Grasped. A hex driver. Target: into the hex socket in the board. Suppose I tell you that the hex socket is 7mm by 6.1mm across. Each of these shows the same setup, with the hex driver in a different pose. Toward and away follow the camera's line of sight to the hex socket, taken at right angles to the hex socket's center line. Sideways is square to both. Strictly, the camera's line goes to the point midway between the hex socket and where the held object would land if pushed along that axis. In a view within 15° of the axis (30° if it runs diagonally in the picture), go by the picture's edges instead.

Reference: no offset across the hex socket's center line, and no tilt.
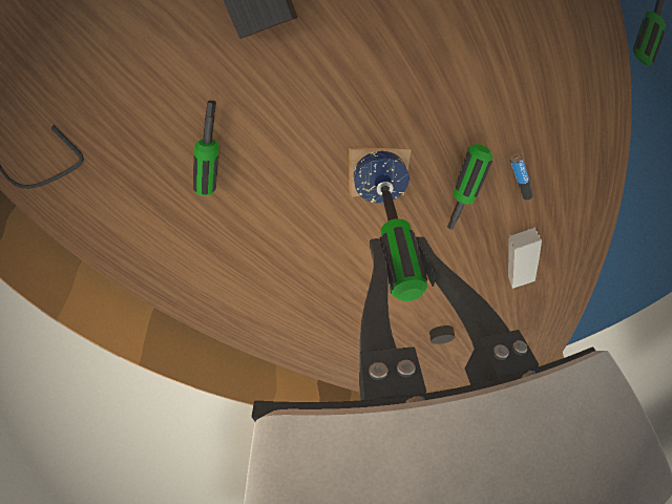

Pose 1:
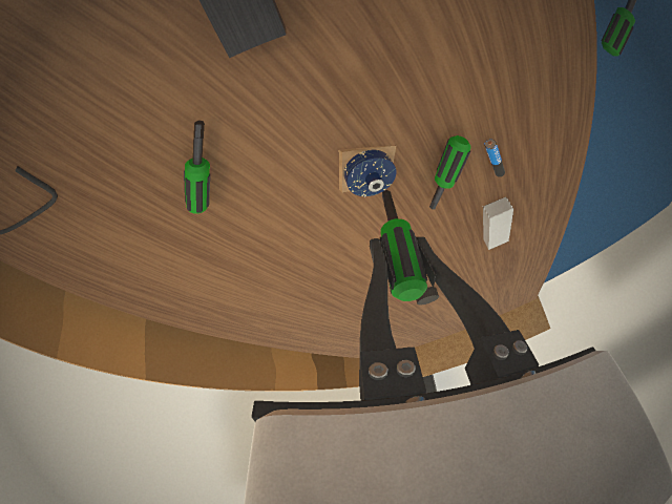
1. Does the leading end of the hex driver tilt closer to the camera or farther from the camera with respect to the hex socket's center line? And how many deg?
Farther, 12 degrees

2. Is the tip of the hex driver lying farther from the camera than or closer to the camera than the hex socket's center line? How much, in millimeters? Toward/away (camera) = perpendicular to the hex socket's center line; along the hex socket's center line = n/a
Closer, 9.1 mm

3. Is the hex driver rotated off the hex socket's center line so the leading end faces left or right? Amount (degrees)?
Right, 7 degrees

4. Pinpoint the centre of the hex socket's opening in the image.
(376, 186)

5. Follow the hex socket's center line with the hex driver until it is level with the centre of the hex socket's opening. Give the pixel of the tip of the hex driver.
(377, 176)

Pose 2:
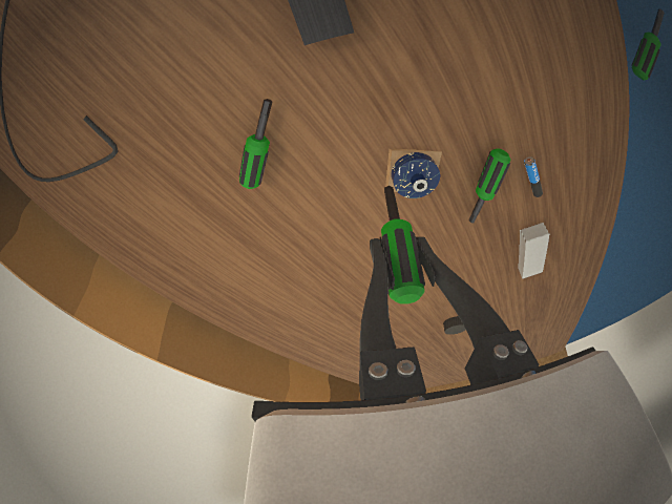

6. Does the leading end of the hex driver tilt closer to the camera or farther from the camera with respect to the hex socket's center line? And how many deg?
Closer, 5 degrees

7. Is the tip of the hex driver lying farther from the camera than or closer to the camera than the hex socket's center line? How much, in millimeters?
Closer, 26.7 mm

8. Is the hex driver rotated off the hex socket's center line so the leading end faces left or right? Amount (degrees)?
Right, 4 degrees

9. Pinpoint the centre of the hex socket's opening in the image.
(420, 186)

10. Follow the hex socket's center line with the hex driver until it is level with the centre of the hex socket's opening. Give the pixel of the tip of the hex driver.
(382, 169)

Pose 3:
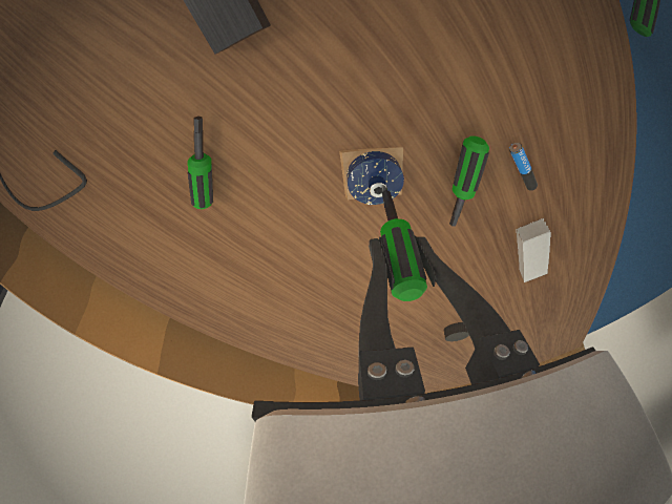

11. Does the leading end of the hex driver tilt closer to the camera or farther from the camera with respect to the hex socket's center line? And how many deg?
0 degrees

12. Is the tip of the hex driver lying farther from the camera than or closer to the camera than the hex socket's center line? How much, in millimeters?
Farther, 3.4 mm

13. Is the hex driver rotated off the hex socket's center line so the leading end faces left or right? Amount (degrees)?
0 degrees

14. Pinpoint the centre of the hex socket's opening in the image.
(378, 190)

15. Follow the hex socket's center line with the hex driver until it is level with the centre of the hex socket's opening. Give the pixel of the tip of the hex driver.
(385, 193)

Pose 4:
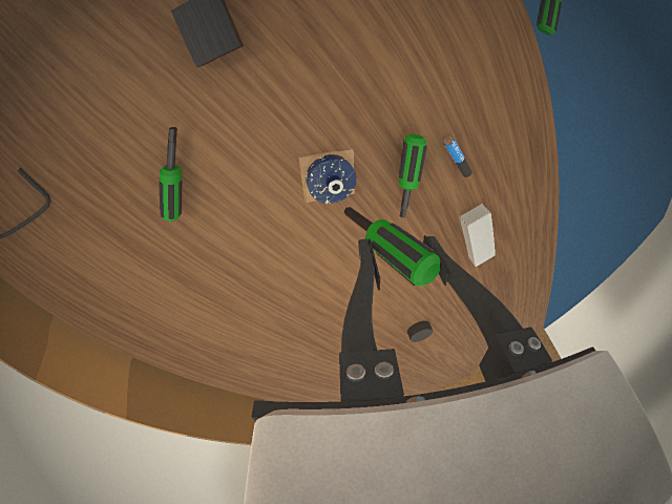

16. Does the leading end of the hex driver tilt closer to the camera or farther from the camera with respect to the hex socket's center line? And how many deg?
Farther, 2 degrees

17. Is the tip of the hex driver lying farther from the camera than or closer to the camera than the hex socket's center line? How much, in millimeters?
Farther, 1.6 mm

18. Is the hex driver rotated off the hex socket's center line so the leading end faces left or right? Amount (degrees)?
Left, 16 degrees

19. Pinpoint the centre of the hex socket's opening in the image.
(336, 187)

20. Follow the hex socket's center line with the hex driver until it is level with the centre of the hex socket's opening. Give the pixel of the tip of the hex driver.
(336, 189)

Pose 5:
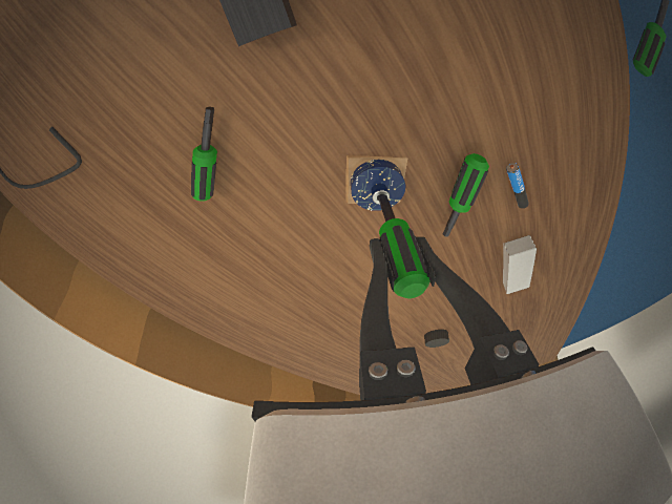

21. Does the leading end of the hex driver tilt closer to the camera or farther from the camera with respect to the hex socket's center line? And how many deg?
Farther, 4 degrees

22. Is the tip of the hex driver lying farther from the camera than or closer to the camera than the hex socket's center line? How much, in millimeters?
Closer, 1.7 mm

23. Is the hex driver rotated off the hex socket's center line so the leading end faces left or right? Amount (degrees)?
Left, 3 degrees

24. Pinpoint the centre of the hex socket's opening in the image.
(381, 197)

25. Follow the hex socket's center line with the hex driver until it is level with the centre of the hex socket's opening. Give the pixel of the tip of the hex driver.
(382, 195)

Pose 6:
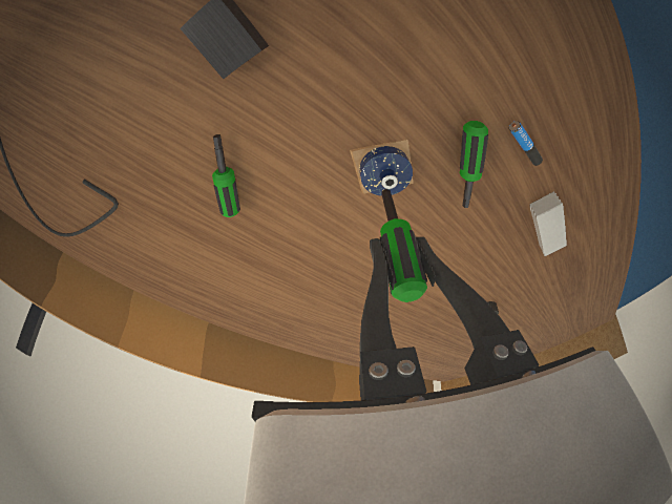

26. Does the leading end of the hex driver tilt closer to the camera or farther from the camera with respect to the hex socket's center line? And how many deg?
0 degrees

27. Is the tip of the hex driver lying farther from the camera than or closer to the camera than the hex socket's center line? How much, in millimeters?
Closer, 4.4 mm

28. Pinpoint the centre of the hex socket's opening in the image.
(389, 182)

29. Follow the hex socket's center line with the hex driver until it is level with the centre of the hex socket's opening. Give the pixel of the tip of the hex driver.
(382, 179)
